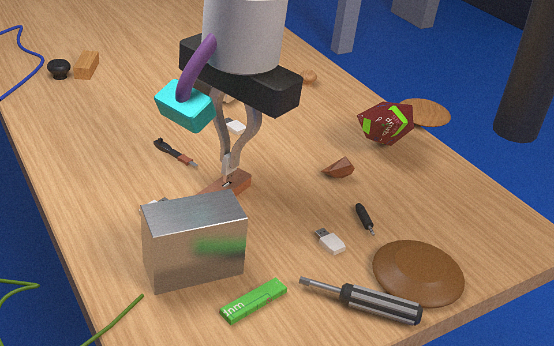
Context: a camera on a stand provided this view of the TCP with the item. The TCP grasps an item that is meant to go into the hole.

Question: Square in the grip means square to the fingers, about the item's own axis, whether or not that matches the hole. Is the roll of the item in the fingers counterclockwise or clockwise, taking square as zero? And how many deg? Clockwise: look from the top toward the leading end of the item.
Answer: Hard to tell from this view: somewhere between 31.0 degrees clockwise and 4.0 degrees counterclockwise. A closer look or another angle would help.
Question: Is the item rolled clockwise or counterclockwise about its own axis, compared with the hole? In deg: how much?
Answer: Can't tell exactly from this view: probably between 28.0 degrees clockwise and 8.0 degrees counterclockwise. I'd look again from closer, or from another side.
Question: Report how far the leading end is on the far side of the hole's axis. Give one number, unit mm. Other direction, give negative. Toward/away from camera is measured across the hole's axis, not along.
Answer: +1.4
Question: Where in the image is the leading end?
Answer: [228, 180]
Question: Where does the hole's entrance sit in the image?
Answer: [226, 184]
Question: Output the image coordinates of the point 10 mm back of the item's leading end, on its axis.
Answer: [228, 172]
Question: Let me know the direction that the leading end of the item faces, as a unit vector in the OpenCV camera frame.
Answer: [-0.13, 0.80, 0.58]
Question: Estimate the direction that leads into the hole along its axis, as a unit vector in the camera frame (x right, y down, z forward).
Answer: [-0.10, 0.80, 0.59]
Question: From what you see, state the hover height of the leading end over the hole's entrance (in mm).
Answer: 4.7
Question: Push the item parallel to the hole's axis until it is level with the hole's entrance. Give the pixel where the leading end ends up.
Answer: [227, 183]
